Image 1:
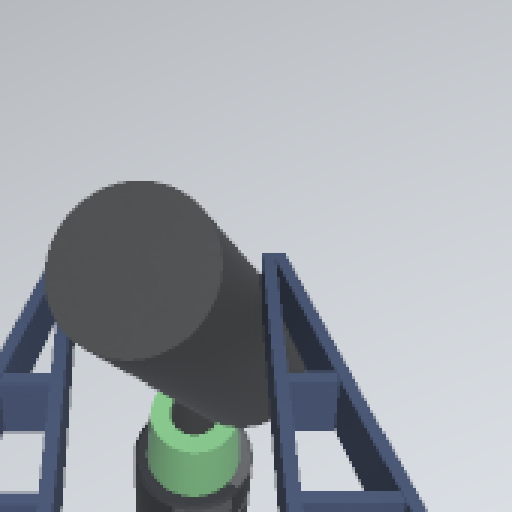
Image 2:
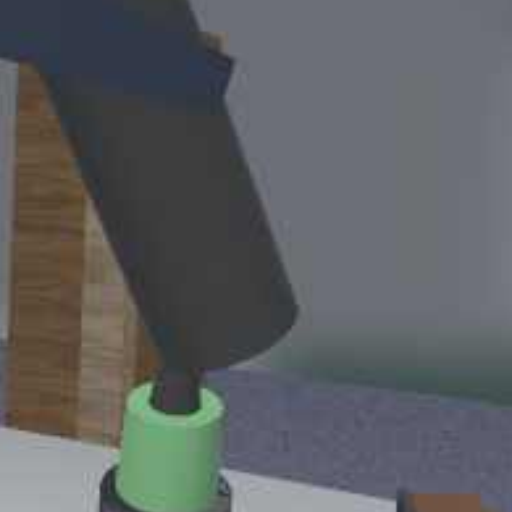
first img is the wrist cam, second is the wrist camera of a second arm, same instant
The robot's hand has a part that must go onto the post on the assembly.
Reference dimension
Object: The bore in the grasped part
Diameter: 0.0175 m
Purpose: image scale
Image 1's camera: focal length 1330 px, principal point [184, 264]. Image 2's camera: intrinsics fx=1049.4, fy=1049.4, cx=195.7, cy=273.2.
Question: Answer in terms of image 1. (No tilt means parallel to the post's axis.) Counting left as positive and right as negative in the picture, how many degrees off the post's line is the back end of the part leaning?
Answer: 14.2°
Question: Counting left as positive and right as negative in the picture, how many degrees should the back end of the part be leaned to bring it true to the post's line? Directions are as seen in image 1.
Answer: -14.2°
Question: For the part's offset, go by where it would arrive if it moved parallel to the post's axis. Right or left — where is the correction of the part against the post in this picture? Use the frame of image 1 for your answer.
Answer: Left
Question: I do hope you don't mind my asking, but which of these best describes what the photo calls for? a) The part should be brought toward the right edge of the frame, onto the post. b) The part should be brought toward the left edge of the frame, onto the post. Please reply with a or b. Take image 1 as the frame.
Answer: b
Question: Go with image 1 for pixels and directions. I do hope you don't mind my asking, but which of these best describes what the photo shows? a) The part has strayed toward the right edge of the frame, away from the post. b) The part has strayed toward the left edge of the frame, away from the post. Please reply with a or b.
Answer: a
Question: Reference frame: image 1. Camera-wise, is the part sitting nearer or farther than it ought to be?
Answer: farther
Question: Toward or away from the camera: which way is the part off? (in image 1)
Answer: Away from the camera
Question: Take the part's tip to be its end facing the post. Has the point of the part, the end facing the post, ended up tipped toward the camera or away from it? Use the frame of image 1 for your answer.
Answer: Away from it
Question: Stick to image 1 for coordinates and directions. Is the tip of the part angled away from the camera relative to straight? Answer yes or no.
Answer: yes
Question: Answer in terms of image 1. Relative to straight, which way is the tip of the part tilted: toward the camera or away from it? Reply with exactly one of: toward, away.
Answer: away
